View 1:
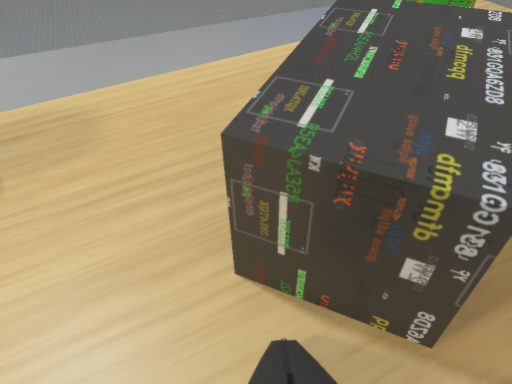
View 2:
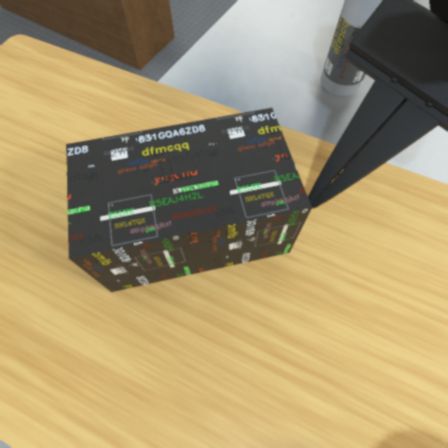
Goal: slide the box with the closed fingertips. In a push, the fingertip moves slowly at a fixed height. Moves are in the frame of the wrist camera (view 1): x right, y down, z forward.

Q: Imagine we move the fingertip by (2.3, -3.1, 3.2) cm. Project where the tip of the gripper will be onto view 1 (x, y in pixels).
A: (325, 259)

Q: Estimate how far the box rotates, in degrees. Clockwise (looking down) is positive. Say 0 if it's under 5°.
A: 0
